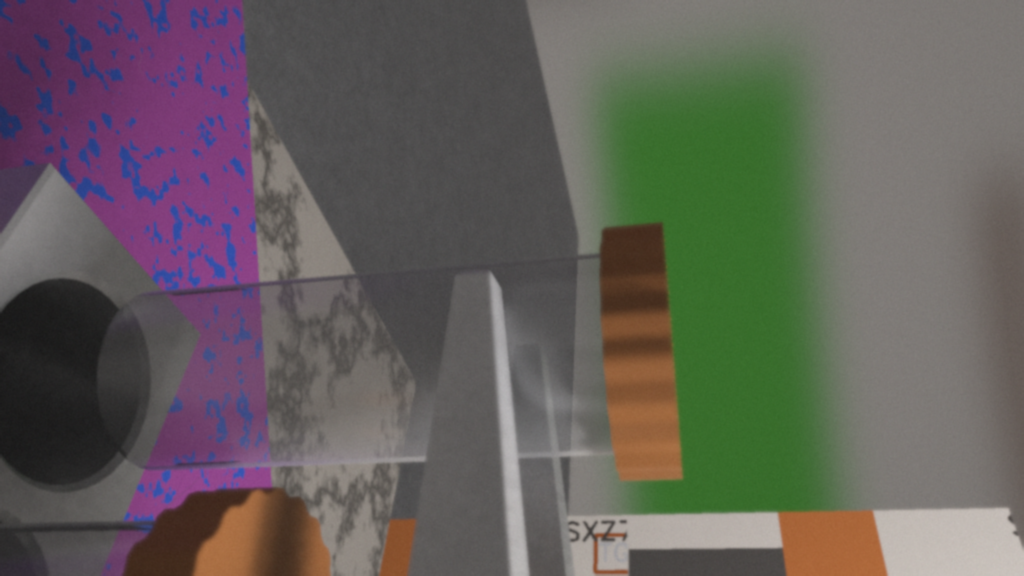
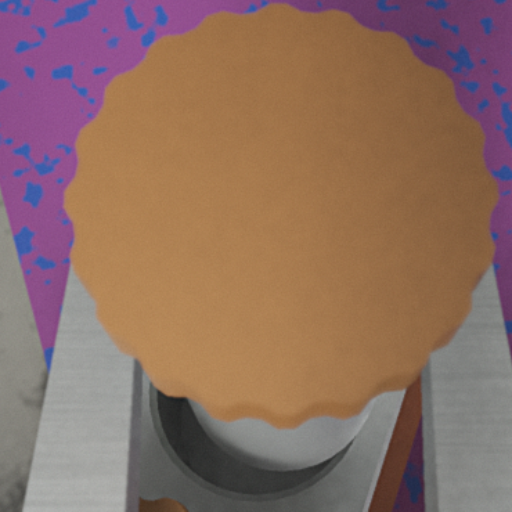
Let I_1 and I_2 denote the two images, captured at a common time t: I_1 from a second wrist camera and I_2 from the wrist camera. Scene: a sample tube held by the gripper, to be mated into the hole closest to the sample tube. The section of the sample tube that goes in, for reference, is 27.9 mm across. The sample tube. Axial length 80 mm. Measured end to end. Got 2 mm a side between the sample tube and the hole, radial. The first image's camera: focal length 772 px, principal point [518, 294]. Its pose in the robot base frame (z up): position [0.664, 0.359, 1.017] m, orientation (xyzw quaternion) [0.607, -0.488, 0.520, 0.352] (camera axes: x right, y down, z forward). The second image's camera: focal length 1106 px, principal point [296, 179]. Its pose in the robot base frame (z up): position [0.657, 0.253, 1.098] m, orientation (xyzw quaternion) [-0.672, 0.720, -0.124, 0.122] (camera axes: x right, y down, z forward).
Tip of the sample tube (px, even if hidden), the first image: [155, 380]
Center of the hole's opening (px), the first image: [76, 379]
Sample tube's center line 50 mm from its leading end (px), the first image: [463, 361]
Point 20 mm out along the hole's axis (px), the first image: [190, 372]
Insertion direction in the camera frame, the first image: [-0.97, 0.08, 0.21]
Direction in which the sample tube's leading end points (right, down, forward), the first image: [-0.98, 0.08, 0.19]
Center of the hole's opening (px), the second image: [257, 389]
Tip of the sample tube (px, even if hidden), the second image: [282, 374]
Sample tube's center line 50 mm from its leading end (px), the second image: [282, 289]
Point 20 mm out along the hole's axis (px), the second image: [251, 365]
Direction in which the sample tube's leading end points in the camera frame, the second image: [-0.01, 0.35, 0.94]
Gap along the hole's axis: 11 mm
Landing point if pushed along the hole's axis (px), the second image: [283, 387]
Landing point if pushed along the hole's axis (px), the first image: [96, 383]

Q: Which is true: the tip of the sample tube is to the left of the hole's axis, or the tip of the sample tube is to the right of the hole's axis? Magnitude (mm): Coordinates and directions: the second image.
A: Right, 4 mm

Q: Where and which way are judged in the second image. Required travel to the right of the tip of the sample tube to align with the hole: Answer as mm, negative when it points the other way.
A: -4

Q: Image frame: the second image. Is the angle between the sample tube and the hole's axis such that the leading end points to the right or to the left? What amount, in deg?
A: Left, 1°

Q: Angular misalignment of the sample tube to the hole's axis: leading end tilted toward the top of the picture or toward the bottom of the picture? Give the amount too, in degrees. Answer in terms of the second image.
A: 0°
